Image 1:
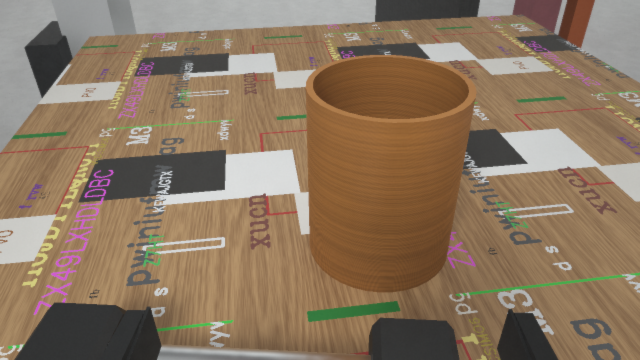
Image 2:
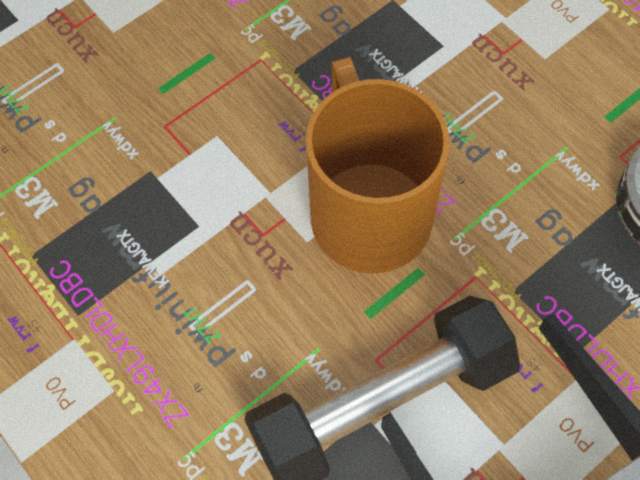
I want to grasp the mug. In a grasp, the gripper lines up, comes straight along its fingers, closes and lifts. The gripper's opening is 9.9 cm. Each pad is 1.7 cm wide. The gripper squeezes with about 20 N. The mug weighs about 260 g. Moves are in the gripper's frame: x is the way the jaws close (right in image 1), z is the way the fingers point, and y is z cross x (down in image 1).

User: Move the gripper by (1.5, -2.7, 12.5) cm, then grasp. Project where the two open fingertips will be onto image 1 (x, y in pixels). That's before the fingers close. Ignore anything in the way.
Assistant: (253, 73) and (466, 73)

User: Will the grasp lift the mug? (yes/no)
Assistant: no

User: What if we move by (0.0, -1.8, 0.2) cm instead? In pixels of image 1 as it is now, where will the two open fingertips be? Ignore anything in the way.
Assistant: (145, 275) and (513, 277)
